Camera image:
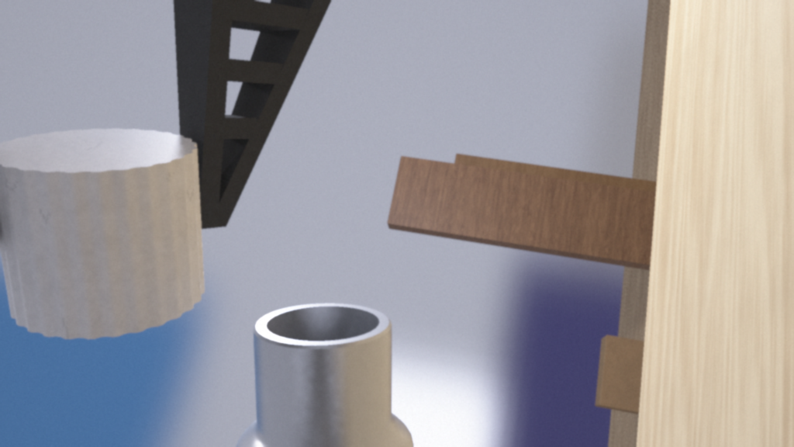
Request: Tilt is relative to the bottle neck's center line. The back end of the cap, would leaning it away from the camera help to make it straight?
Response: Yes

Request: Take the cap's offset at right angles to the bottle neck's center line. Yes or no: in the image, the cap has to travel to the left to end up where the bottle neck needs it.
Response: No

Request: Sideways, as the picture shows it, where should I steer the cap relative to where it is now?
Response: Further right

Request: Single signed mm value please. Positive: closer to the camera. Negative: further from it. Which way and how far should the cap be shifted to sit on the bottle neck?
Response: 14

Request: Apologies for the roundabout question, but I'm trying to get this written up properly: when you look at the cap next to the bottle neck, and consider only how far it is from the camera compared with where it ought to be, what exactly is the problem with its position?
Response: It's too far from the camera
